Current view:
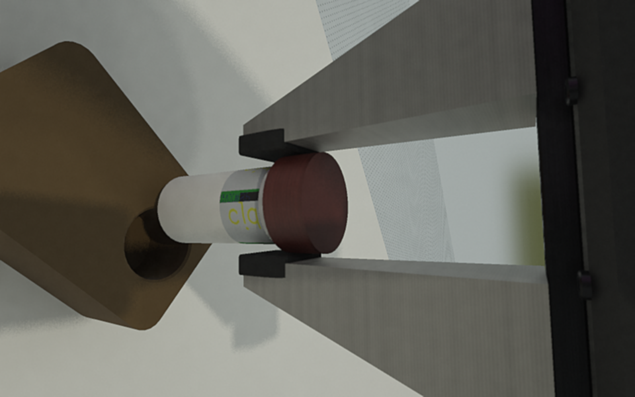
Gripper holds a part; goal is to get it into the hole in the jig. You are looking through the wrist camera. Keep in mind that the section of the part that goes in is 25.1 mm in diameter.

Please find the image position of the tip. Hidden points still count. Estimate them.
(184, 209)
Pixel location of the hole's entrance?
(160, 243)
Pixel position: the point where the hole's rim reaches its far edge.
(190, 241)
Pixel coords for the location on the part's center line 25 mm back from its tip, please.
(234, 207)
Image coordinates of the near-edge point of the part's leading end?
(159, 208)
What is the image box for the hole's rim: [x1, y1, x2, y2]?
[125, 207, 190, 280]
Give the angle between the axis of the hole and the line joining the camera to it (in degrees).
35°
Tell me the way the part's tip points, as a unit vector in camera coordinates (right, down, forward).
[-0.87, 0.05, 0.49]
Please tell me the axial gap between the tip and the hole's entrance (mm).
6.4 mm
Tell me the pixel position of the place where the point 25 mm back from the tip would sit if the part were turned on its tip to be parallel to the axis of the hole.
(232, 207)
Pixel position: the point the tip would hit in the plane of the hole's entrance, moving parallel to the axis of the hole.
(173, 209)
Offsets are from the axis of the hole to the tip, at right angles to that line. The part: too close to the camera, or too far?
Too far
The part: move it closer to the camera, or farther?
Closer
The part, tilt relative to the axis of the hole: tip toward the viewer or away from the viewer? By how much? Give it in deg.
Toward, 2°
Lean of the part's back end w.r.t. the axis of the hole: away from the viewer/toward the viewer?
Away
